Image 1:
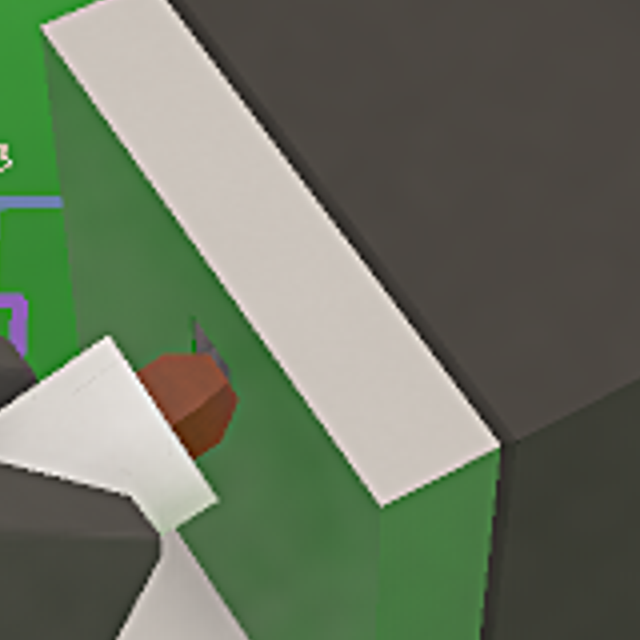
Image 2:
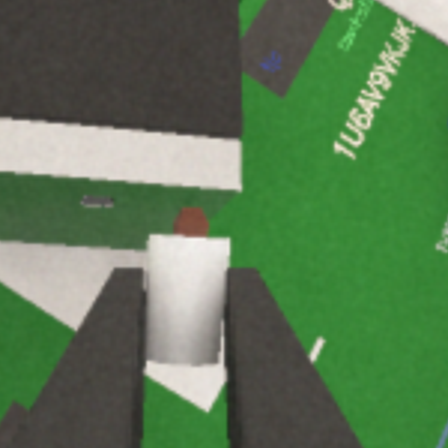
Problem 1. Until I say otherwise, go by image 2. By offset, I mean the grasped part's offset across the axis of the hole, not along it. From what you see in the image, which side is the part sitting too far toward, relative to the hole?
The right
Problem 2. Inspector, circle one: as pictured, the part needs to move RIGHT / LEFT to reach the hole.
Left
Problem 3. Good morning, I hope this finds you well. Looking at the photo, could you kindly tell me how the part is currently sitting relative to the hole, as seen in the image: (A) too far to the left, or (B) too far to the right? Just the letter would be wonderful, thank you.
B
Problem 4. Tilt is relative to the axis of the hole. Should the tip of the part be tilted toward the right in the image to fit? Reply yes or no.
no
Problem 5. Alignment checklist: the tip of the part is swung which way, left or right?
right
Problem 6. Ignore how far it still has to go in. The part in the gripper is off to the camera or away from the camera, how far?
To the camera, 16.5 mm.
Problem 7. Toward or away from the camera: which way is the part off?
Toward the camera
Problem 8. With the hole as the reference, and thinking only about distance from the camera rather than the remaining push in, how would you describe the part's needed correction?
Further from the camera
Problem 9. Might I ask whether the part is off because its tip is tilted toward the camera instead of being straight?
Yes
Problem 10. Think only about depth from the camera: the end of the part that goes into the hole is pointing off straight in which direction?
Toward the camera
